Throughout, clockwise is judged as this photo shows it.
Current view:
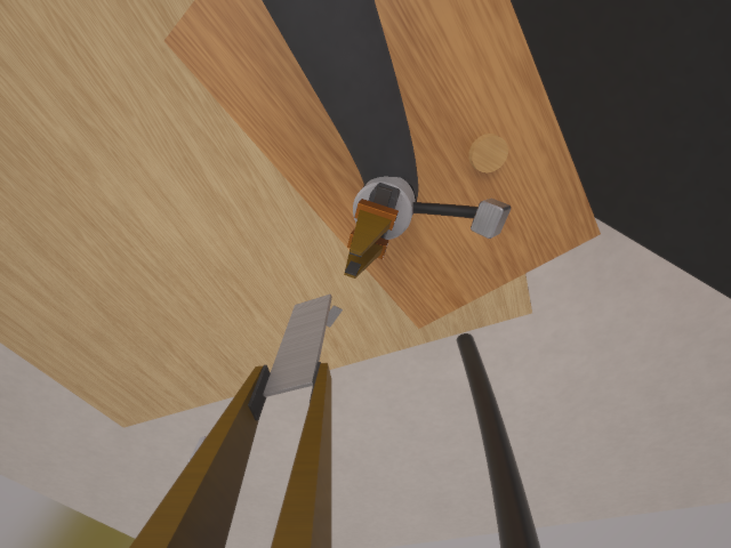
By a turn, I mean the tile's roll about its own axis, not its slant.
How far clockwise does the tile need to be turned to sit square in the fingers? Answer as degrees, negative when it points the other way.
16
